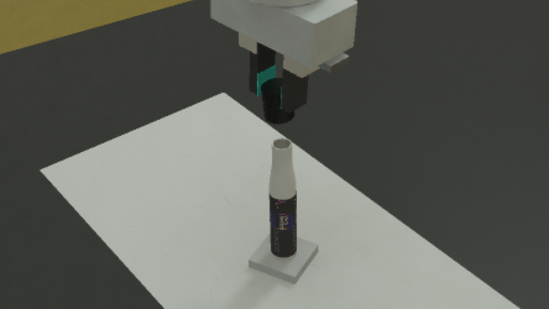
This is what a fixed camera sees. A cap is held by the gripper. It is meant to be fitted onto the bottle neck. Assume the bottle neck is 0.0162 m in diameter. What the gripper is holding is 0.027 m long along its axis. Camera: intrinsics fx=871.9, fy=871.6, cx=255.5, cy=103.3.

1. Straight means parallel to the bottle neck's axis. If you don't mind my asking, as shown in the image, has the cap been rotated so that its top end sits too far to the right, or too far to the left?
Its top end sits 4° too far to the left.

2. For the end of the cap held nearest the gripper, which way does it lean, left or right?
left

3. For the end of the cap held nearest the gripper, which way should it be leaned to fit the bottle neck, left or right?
right

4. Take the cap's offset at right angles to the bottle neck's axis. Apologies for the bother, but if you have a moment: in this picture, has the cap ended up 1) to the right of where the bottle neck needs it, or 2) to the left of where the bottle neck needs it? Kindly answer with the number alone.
2

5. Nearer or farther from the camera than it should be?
farther

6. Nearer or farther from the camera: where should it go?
nearer
